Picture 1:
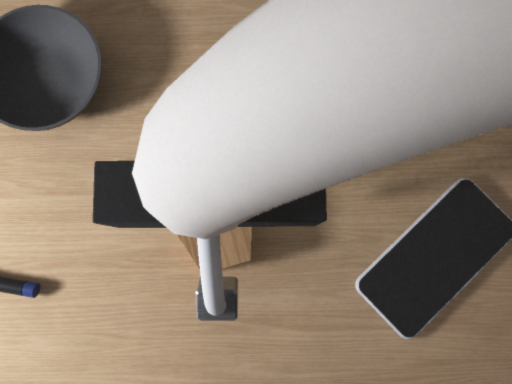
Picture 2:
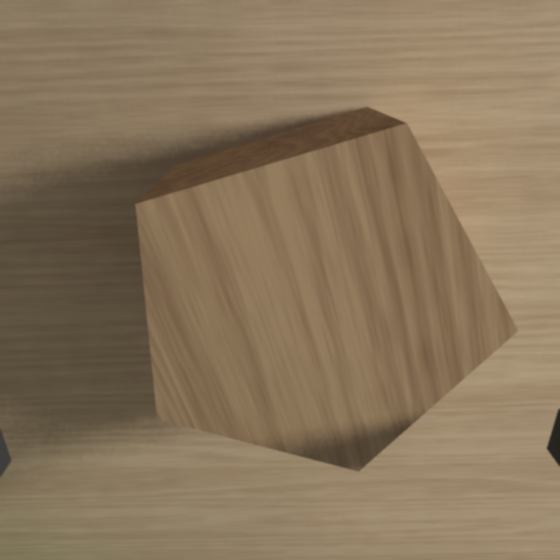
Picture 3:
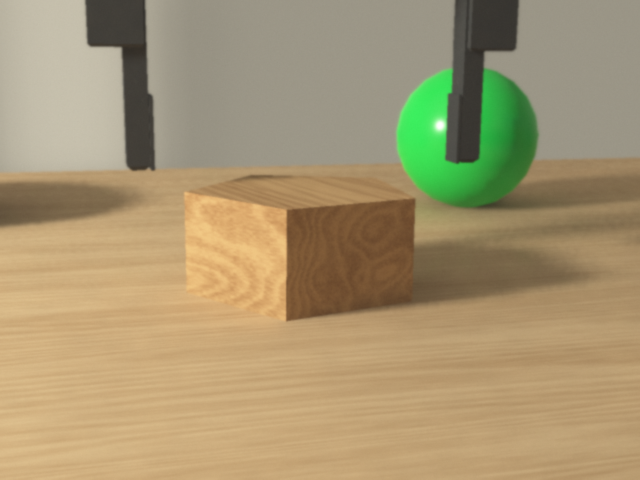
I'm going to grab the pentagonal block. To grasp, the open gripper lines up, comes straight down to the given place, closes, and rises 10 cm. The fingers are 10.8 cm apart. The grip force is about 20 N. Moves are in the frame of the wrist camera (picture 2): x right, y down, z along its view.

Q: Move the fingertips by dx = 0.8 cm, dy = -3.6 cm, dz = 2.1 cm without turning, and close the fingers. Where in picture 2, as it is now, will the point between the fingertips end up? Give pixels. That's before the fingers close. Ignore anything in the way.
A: (313, 256)

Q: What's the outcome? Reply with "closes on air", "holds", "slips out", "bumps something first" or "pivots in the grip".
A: holds
